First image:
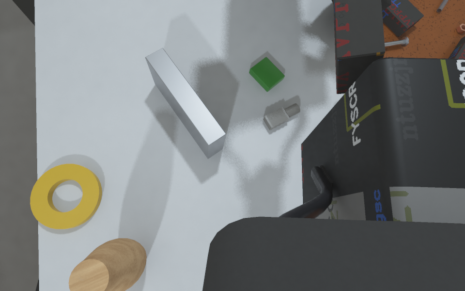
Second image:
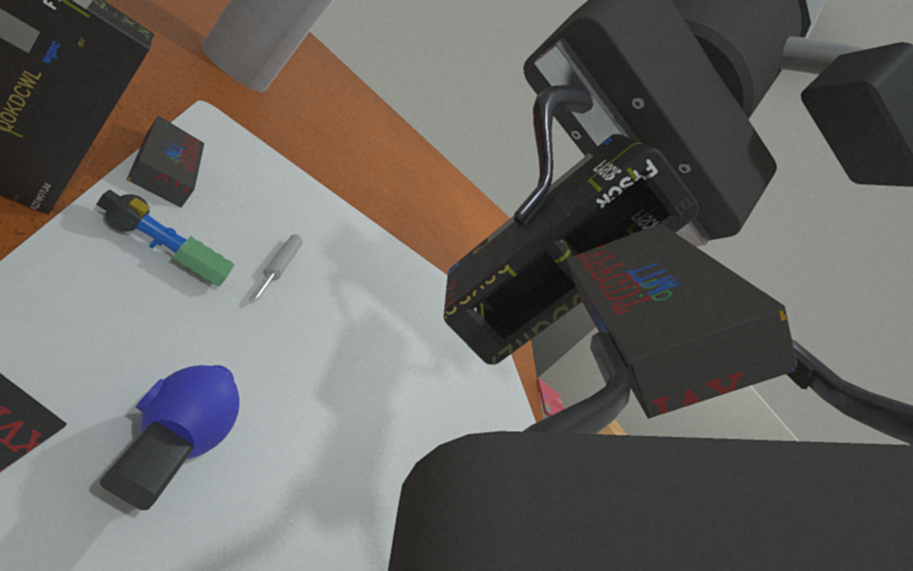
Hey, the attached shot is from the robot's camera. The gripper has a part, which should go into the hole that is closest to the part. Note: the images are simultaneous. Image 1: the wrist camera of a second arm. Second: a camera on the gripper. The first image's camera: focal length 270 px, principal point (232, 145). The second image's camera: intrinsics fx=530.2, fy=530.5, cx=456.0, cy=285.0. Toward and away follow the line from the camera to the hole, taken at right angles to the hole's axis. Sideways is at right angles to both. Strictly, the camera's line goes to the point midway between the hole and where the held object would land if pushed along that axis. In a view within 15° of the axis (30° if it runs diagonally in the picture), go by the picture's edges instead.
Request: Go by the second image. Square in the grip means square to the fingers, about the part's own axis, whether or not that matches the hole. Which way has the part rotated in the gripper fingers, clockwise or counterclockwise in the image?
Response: Counterclockwise

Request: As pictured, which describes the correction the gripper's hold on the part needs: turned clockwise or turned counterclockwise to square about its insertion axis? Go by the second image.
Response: It needs to be turned clockwise.

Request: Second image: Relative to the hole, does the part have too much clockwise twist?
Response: Yes.

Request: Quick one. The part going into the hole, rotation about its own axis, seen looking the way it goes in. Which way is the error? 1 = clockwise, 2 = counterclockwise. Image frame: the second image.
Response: 1

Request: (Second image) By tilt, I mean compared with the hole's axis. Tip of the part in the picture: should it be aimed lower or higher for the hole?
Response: higher

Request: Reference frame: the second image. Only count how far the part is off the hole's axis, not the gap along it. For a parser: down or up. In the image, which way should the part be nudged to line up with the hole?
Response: up

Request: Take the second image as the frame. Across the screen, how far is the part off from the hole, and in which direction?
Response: 1 mm to the left

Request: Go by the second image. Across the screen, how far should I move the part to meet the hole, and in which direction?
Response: 1 mm to the right
